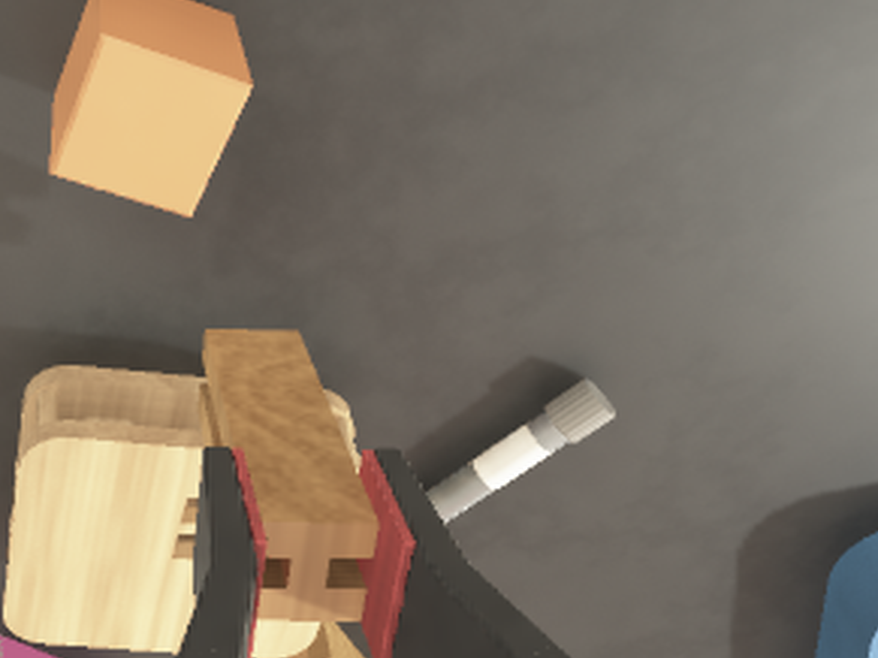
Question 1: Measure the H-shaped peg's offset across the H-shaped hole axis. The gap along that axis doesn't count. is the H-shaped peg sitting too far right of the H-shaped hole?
yes

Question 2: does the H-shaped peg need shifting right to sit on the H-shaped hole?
no

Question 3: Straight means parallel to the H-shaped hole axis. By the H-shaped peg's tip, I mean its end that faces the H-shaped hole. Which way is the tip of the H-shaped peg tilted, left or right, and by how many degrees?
Left, 3 degrees

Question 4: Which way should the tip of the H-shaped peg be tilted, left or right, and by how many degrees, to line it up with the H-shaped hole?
Right, 3 degrees

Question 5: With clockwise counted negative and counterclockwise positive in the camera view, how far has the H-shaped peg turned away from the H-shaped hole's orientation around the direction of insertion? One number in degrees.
+5°

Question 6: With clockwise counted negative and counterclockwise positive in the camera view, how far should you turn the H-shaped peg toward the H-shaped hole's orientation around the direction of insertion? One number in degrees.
-5°

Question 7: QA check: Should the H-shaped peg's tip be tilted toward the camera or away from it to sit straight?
The tip should be tilted 10° toward the camera.

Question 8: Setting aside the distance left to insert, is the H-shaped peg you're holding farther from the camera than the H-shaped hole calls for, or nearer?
Nearer

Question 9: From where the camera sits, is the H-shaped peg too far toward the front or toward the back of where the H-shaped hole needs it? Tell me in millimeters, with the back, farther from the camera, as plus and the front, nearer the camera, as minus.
-51.8 mm

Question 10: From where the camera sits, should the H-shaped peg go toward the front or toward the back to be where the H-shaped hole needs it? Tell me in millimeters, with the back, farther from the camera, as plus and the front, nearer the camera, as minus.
+51.8 mm
